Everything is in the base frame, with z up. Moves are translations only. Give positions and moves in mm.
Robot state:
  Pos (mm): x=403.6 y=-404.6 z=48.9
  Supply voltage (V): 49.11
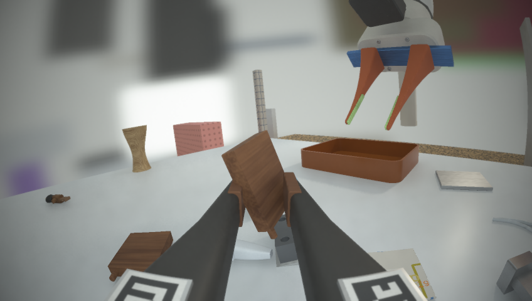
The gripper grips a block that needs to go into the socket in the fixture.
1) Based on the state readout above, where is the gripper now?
x=403.6 y=-404.6 z=48.9
